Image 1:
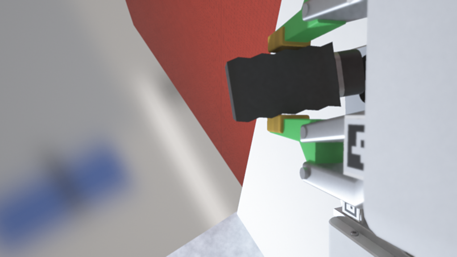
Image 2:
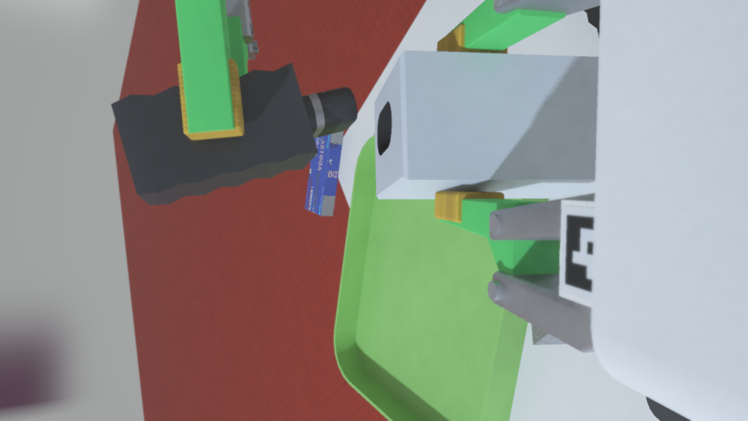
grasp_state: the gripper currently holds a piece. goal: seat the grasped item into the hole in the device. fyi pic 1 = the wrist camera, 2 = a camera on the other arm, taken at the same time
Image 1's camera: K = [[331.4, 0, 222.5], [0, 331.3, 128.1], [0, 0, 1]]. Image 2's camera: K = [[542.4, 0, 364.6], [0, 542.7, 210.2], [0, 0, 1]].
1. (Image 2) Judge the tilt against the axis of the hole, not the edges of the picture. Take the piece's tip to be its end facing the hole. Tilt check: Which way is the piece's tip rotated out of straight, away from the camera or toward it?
The tip is rotated 11° away from the camera.
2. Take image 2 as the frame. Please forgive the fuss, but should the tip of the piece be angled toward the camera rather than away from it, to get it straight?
Yes
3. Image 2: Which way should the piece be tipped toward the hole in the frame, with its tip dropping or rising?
dropping
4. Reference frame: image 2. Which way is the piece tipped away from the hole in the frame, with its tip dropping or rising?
rising
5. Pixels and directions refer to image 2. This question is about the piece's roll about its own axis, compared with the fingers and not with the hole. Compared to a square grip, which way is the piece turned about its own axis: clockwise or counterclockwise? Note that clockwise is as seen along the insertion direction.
Clockwise
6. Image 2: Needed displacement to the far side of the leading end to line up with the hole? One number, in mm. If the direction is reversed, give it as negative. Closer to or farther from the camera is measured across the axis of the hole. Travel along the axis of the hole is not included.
-5.0
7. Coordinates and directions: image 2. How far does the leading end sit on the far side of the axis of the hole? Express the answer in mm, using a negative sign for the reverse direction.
5.0
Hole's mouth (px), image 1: x=367, y=79
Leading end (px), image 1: x=359, y=71
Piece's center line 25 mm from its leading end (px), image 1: x=309, y=79
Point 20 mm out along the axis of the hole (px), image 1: x=334, y=79
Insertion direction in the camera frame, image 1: [0.95, -0.06, 0.29]
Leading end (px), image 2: x=347, y=109
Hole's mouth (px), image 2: x=383, y=129
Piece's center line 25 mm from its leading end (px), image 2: x=269, y=127
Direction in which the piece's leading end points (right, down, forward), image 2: [0.92, -0.27, 0.28]
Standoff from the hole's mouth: 11.0 mm
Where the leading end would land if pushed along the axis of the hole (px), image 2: x=381, y=109
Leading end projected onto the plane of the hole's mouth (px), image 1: x=377, y=71
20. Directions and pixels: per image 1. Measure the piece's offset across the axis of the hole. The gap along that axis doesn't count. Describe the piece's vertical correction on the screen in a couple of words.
Move it down
